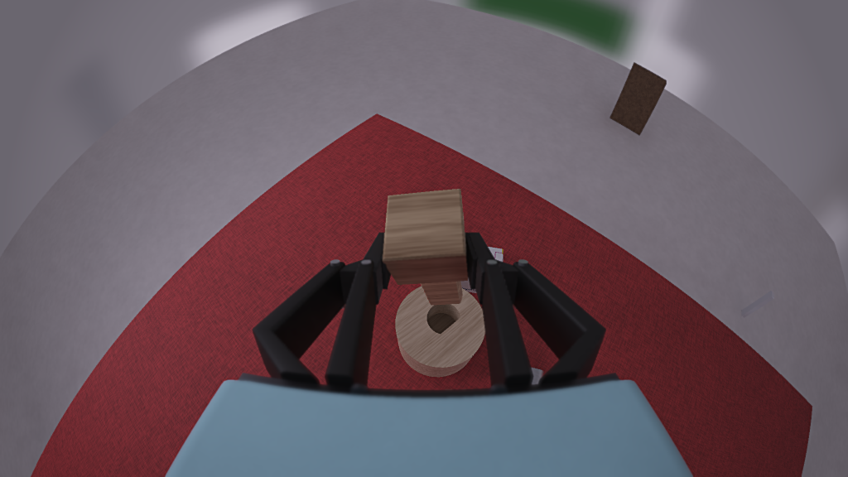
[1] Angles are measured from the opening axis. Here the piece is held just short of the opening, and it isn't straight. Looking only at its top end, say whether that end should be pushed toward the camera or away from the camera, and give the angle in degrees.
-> Away from the camera, 6°
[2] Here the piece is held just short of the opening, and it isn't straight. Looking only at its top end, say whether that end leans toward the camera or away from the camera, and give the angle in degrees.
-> Toward the camera, 6°
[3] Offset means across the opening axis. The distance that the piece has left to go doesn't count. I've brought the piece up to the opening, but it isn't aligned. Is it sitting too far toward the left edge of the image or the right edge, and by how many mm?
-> The left edge, 3 mm
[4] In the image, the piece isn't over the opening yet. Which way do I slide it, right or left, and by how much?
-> Right, 3 mm
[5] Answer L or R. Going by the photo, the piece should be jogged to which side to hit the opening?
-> R
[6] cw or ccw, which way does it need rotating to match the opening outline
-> ccw
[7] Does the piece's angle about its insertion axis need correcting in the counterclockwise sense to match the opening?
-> Yes.
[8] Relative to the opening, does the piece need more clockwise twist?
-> No.
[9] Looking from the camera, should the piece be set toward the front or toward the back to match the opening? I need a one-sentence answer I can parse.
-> It should be set toward the front.
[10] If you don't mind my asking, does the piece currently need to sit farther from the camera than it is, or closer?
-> closer
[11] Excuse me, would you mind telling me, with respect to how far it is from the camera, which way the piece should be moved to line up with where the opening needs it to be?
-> Nearer the camera
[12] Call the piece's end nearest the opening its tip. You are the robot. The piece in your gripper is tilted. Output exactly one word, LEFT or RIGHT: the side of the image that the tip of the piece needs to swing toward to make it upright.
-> LEFT
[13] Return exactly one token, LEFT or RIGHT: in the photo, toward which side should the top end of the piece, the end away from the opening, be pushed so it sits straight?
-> RIGHT
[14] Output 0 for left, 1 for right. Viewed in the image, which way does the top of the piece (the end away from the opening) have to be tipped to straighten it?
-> 1
